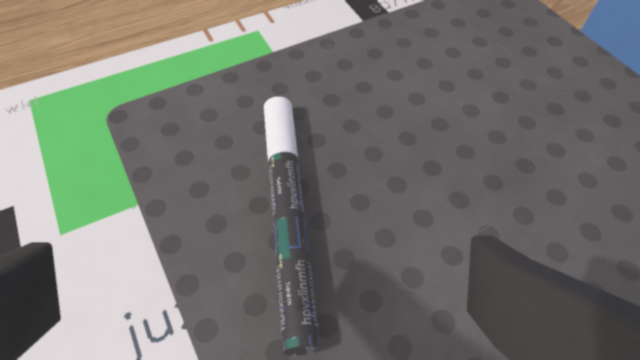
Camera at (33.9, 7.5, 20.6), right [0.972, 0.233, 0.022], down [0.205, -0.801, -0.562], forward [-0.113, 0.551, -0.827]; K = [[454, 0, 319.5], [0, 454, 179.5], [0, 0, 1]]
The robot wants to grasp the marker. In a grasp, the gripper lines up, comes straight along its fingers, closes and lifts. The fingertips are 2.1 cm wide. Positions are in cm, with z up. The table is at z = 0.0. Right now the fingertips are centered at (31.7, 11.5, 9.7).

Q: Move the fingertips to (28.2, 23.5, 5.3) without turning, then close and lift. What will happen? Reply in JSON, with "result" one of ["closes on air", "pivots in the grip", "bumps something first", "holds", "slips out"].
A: {"result": "closes on air"}

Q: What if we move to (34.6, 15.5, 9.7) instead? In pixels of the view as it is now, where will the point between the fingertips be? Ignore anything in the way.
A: (399, 175)

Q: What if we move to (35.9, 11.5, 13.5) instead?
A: (480, 251)
